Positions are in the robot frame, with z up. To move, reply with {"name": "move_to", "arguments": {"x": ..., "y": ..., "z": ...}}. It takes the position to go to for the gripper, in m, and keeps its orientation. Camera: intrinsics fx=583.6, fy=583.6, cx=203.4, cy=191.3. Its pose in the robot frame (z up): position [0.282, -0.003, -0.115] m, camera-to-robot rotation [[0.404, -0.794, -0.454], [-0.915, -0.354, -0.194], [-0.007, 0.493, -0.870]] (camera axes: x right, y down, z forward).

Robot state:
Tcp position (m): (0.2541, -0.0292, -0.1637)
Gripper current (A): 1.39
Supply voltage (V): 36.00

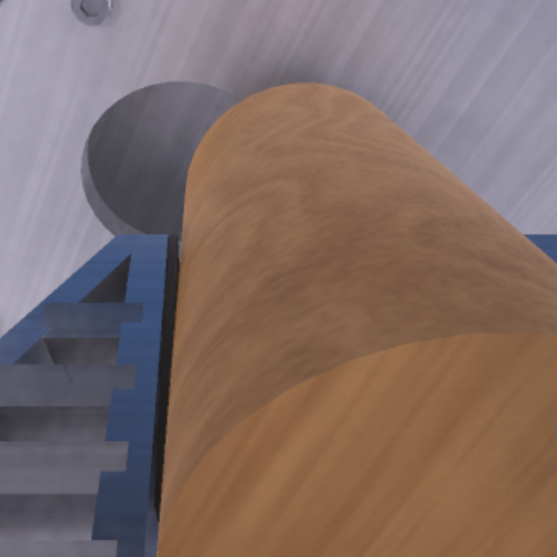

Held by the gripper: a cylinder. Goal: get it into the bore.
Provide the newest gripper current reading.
1.39 A

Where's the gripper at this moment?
(0.2541, -0.0292, -0.1637)

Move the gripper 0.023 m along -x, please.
{"name": "move_to", "arguments": {"x": 0.2311, "y": -0.0292, "z": -0.1637}}
